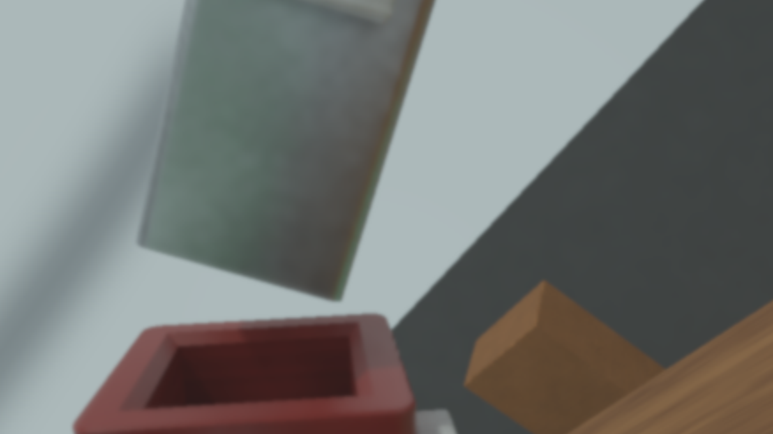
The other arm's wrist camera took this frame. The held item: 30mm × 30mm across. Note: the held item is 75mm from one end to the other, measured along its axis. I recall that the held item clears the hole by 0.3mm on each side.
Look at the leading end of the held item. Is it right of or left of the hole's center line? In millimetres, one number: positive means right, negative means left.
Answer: 0.5

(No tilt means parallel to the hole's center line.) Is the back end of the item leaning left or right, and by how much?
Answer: Right, 19°

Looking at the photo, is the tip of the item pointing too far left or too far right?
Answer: It's pointing too far left.

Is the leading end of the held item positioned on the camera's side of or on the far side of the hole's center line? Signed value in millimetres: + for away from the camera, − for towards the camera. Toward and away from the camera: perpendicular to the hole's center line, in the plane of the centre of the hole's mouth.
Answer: 6.7

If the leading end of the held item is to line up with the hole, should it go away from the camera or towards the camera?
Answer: Towards
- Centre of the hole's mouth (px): (256,359)
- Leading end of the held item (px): (249,252)
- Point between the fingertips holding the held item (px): (300,13)
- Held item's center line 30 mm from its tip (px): (299,56)
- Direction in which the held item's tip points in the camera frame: [-0.30, 0.90, 0.33]
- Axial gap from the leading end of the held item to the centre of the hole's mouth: 15.8 mm
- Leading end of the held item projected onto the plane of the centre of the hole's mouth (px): (258,346)
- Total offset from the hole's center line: 6.7 mm
